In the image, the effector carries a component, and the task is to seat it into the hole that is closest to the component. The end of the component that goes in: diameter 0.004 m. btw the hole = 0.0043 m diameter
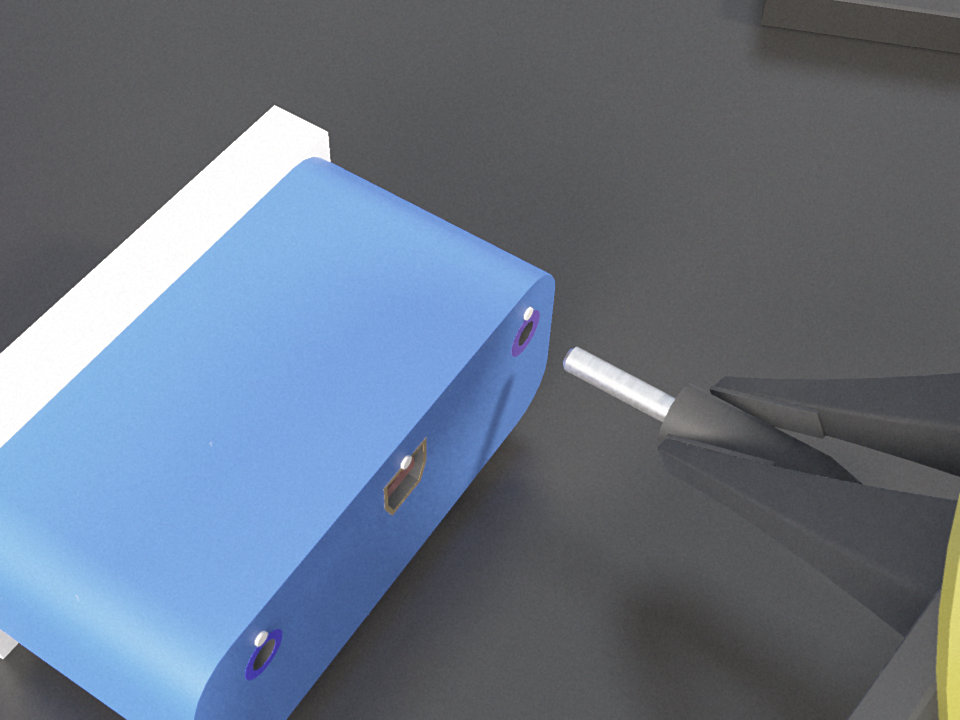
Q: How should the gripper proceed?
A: It's lined up and straight, so guide it straight in.
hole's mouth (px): [525, 333]
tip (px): [567, 356]
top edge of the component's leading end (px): [572, 348]
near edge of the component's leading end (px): [565, 355]
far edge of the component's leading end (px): [570, 357]
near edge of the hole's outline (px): [521, 331]
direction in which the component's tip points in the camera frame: [-0.83, -0.45, 0.32]
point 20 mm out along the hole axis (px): [641, 394]
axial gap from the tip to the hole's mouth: 7.5 mm
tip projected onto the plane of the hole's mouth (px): [525, 334]
